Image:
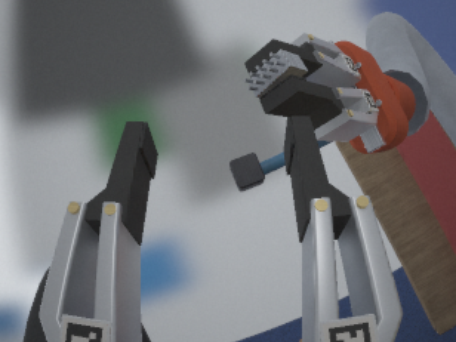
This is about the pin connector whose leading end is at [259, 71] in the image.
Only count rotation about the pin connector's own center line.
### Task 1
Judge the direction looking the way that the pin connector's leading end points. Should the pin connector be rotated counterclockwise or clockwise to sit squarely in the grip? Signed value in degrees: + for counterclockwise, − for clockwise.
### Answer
6
